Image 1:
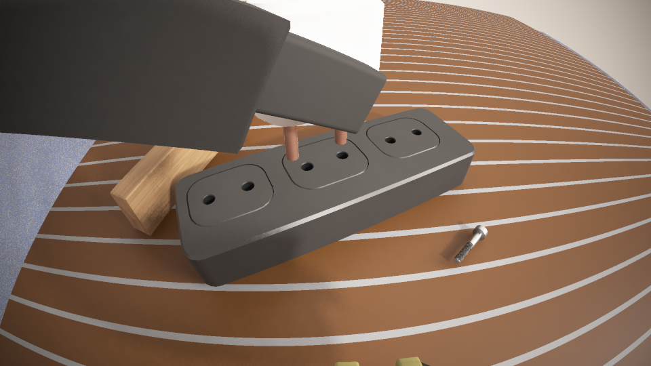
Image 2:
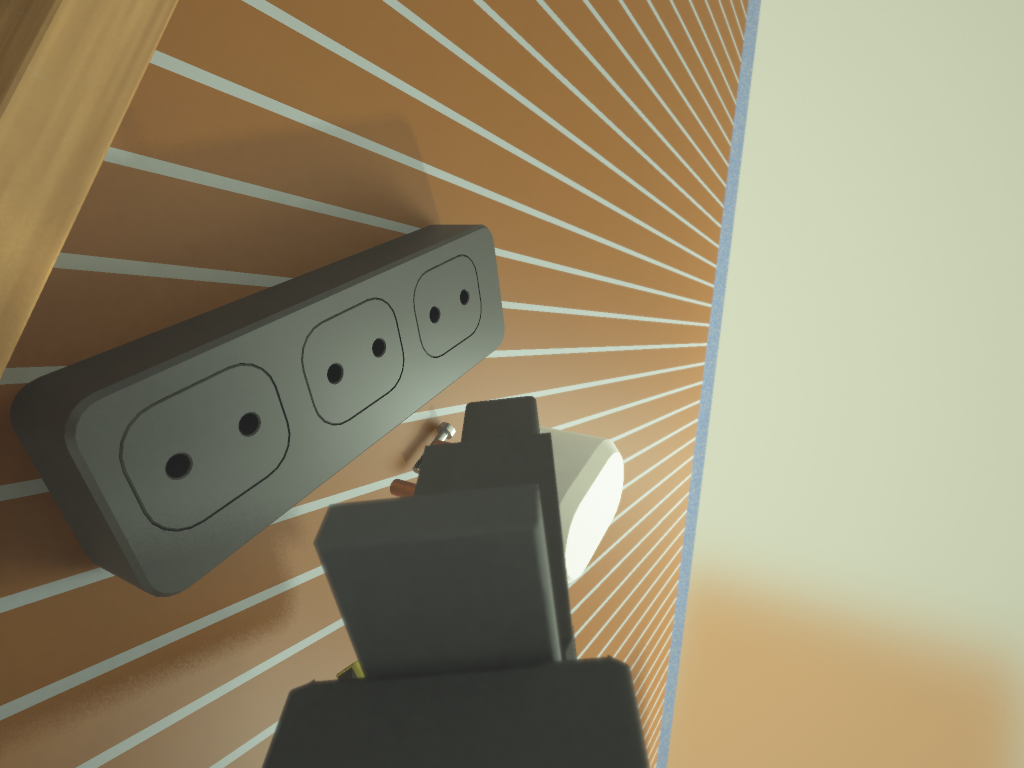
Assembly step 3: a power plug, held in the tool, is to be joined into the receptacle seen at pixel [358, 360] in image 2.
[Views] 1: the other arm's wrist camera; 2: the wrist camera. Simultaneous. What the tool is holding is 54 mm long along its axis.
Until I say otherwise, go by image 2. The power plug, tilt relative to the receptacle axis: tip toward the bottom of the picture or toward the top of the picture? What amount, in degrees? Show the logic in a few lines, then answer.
Tip at x=415, y=465
50 mm back along its center line: x=583, y=508
If it were straight, that would be at x=583, y=508
The difference has a component of 0.0 px toward the top of the picture
At about 4.33 px/mm, that's 0.0 / 4.33 = 0.0 mm
Its back end leans asin(0.0 / 50) = 0° that way
Answer: 0 degrees

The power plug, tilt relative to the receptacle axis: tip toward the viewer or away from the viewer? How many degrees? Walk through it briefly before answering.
If it were straight, the power plug would be seen about 54° from end-on
It's seen about 54° from end-on
Its back end leans 54 - 54 = 0°
Answer: 0 degrees

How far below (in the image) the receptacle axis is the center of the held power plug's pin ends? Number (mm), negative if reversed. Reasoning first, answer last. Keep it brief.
Tip at x=415, y=465, receptacle at x=358, y=360
Gap along the axis ≈ 27.5 mm
Pushed straight in, it lands at x=343, y=447
Its miss has a component of 88.7 px toward the bottom of the picture
Scale that way ≈ 3.35 px/mm
Offset = 88.7 / 3.35 = 26.5 mm
Answer: 26.5
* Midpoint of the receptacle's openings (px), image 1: x=325, y=160
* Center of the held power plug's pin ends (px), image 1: x=317, y=149
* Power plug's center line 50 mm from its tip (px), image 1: x=313, y=6
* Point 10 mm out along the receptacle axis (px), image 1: x=324, y=144
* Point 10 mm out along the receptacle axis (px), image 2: x=383, y=363
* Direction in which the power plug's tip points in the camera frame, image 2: [-0.87, -0.13, 0.48]
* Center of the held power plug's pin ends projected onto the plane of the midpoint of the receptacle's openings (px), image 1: x=319, y=201
